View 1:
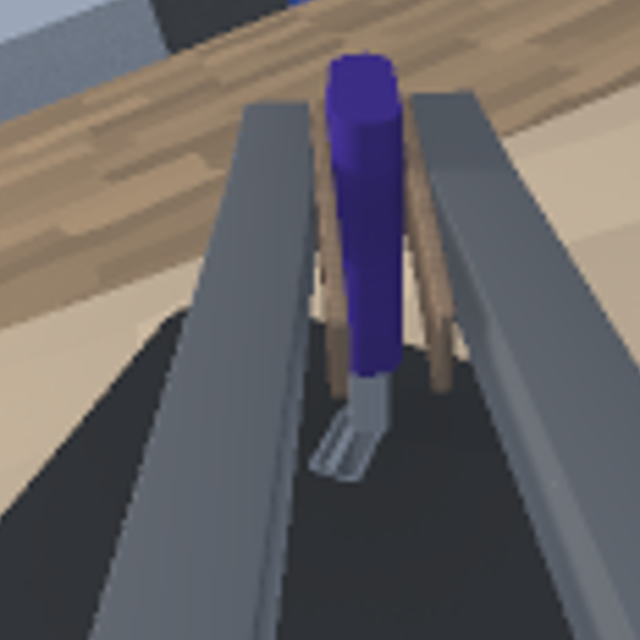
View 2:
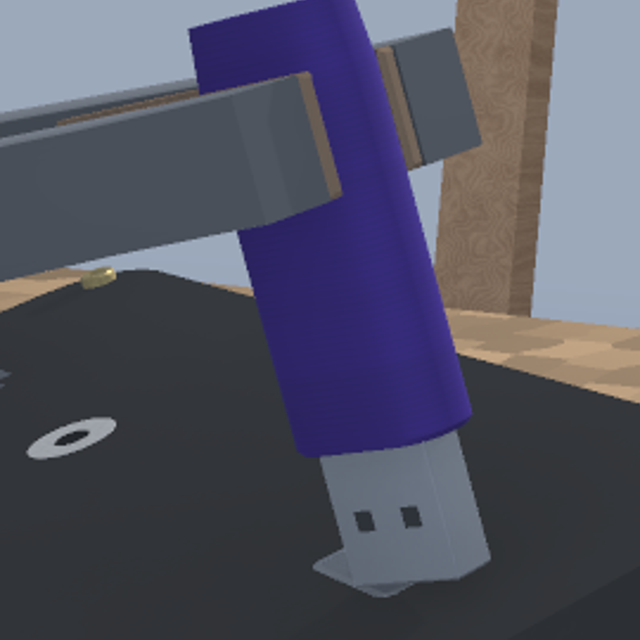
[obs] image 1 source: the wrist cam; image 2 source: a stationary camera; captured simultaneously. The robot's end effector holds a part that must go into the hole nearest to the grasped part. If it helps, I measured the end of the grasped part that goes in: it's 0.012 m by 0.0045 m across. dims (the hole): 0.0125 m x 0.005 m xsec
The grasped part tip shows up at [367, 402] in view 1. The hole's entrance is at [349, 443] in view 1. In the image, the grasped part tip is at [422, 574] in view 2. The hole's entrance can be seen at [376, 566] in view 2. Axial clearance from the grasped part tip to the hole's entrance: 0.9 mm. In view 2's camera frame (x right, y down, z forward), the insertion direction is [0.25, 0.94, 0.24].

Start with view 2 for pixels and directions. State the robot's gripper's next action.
Swing the part's back end 2° to the left and 9° nearer to the camera, pivoting on its leading end. Turn it 22° clockwise, as seen from its back end. Move the part 0.003 m to the left and 0.008 m further from the camera. Then slide it straight in.

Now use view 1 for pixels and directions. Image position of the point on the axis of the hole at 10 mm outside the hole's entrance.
[359, 384]

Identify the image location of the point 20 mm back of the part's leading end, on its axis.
[366, 287]

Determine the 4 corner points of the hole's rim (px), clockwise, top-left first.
[345, 411], [381, 421], [352, 478], [314, 467]

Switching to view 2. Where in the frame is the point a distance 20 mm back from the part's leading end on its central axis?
[360, 346]

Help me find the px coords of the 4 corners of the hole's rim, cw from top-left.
[318, 564], [367, 539], [436, 568], [386, 594]

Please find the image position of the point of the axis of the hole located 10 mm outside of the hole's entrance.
[343, 461]

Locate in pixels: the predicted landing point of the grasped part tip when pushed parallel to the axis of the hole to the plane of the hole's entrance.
[426, 584]

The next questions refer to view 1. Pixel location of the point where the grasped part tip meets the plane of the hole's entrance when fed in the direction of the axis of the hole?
[366, 407]

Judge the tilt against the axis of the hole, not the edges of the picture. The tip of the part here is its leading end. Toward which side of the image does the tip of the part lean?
Right

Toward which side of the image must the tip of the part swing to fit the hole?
Left
